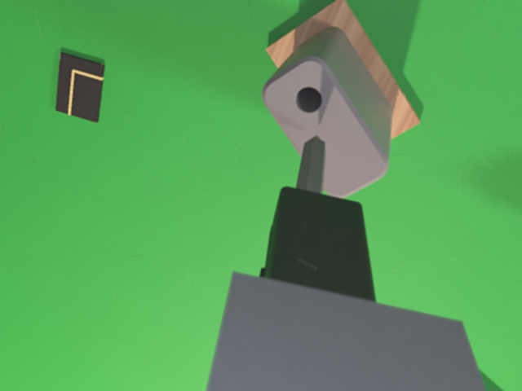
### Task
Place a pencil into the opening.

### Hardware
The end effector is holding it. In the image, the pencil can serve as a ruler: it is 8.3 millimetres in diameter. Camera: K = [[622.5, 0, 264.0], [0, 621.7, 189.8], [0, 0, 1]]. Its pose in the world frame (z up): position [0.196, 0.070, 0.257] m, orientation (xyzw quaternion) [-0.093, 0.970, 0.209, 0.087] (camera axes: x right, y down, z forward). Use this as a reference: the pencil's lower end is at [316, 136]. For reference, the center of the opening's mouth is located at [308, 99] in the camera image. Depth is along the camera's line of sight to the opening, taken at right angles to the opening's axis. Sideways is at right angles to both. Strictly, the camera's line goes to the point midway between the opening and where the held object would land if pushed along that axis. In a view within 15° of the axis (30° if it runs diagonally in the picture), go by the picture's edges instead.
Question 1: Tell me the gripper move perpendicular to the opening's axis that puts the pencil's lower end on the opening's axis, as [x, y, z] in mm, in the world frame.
[5.5, -12.1, 0.0]
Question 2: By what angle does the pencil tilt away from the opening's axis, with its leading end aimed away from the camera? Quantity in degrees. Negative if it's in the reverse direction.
4
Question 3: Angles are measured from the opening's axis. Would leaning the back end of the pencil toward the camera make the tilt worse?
Yes
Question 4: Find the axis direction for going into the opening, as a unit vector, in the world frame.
[0.00, 0.00, -1.00]
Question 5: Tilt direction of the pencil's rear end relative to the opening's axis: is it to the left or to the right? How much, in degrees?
4 degrees right
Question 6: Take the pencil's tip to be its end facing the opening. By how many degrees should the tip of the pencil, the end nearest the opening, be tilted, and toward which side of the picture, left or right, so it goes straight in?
4° to the right
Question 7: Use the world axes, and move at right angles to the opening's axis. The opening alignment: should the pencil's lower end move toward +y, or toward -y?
-y
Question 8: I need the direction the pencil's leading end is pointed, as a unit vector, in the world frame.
[0.09, 0.05, -1.00]
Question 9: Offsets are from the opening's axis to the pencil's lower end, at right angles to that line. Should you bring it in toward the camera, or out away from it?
In toward the camera
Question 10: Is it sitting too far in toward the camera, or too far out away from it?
Too far out away from it
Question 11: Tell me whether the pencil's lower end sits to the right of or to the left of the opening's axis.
Right
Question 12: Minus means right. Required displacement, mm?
8.4 mm
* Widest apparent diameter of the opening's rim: 26 px
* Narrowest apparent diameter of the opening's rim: 25 px
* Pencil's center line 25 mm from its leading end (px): [313, 157]
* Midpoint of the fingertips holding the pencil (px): [304, 258]
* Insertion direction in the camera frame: [0.21, -0.39, 0.90]
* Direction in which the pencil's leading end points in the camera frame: [0.12, -0.36, 0.93]
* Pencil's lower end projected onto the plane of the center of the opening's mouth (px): [317, 133]
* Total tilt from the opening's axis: 6 degrees
